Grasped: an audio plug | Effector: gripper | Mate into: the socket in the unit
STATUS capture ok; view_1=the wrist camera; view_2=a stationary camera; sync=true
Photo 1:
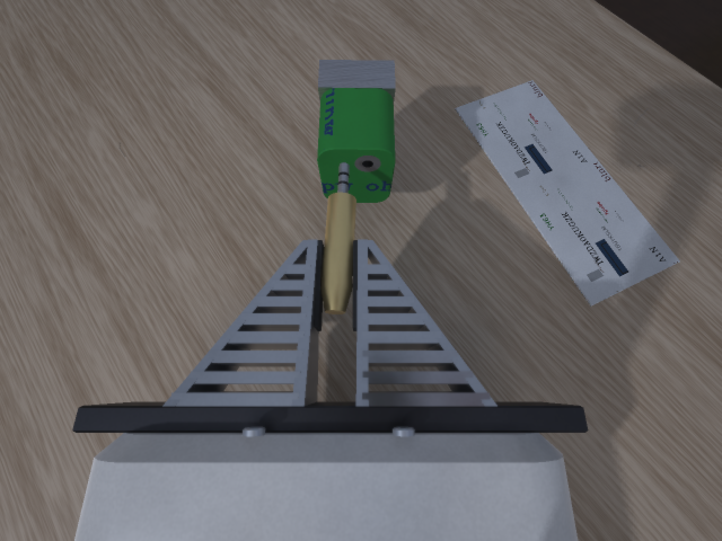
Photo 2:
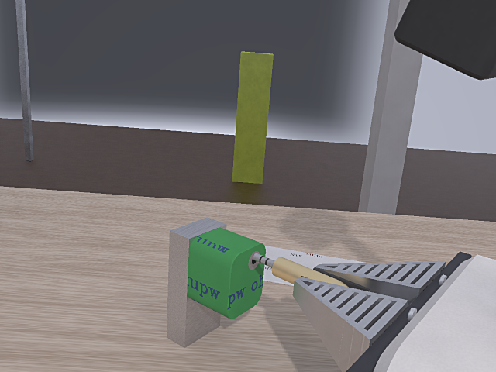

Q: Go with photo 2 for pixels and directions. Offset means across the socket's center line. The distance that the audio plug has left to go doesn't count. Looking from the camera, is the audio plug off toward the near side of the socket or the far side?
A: Near side
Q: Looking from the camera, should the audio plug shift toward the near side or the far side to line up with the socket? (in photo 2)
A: Far side
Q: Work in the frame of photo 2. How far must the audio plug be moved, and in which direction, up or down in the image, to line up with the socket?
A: 2 mm down
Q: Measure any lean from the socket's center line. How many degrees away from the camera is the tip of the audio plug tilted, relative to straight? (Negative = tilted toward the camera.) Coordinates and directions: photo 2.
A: 2°
